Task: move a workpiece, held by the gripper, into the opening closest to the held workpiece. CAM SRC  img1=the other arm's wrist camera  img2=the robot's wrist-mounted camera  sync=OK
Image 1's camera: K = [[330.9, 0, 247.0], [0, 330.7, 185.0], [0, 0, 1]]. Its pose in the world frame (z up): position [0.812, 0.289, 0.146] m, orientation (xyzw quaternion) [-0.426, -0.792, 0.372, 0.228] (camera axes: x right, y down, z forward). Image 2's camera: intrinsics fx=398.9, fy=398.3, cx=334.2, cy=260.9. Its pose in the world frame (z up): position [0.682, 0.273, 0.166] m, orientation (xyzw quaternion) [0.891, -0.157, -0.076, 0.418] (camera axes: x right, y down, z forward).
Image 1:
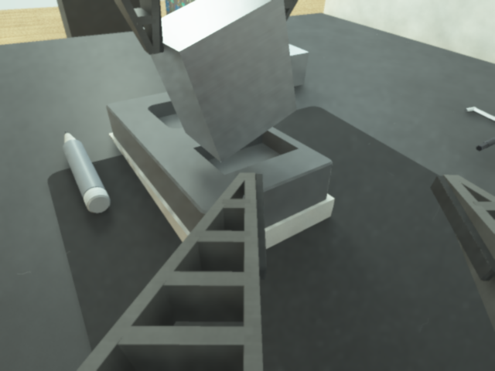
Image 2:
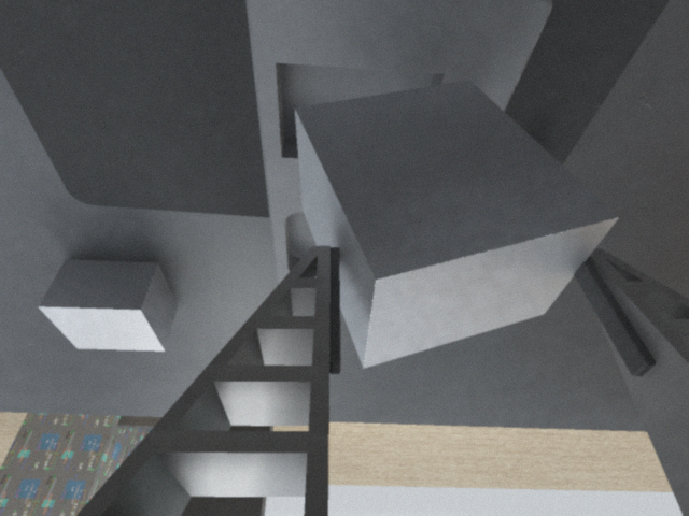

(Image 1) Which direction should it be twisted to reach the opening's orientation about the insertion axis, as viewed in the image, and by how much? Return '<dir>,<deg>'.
clockwise,3
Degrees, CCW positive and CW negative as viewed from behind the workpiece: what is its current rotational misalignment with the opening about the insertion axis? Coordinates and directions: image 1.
3°
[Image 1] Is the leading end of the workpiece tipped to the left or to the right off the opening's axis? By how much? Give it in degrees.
12° right
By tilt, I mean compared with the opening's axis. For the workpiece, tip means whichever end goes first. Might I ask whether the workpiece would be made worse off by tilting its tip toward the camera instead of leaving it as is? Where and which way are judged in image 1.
No
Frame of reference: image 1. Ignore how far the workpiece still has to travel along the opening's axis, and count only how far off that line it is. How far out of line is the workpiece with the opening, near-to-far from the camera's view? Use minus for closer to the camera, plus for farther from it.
-7.9 mm
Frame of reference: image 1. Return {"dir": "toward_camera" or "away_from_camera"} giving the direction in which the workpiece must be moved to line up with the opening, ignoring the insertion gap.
{"dir": "away_from_camera"}
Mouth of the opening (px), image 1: [245, 148]
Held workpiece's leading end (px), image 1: [239, 121]
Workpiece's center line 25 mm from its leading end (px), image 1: [228, 82]
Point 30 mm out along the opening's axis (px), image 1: [245, 101]
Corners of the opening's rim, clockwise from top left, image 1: [193, 147], [262, 127], [298, 148], [224, 174]
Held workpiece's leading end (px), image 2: [380, 149]
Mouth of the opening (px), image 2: [354, 119]
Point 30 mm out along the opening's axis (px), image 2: [356, 179]
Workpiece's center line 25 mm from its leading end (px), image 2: [413, 200]
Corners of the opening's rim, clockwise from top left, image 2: [275, 62], [444, 73], [417, 164], [281, 157]
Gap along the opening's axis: 21.0 mm
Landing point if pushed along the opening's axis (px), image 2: [376, 109]
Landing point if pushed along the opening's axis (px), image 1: [240, 154]
